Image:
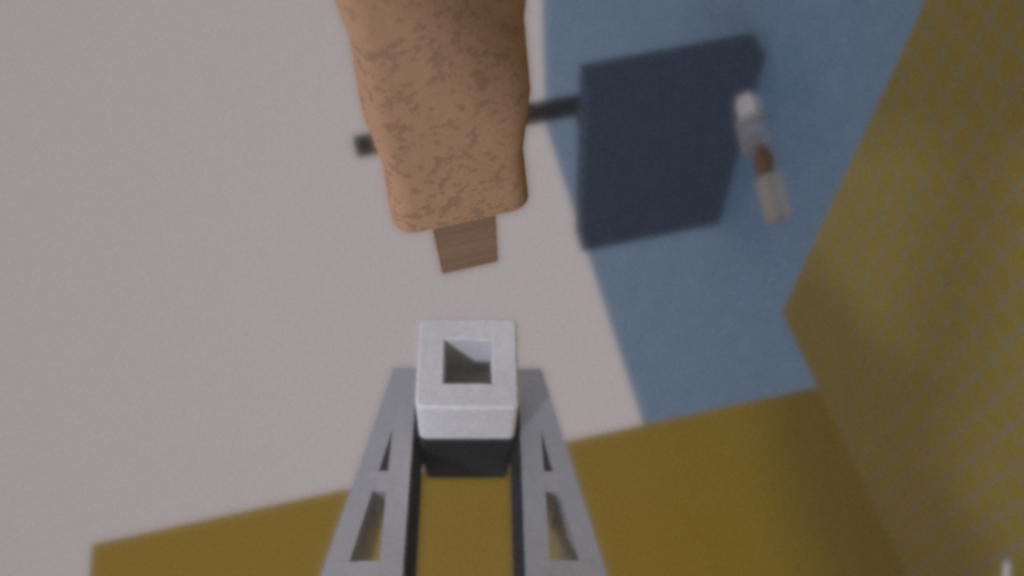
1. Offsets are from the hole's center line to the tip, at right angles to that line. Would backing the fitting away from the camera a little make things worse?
Yes
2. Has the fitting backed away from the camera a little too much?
Yes
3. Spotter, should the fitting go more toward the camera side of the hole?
Yes
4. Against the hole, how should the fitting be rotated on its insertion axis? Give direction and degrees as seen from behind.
Clockwise 13°
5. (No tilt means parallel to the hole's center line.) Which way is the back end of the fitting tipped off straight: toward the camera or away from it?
The back end is tipped toward the camera.
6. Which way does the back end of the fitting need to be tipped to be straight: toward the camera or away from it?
The back end needs to be tipped away from the camera.
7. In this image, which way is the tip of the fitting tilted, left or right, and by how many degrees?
Right, 4 degrees
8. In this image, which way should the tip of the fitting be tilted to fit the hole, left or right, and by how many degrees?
Left, 4 degrees
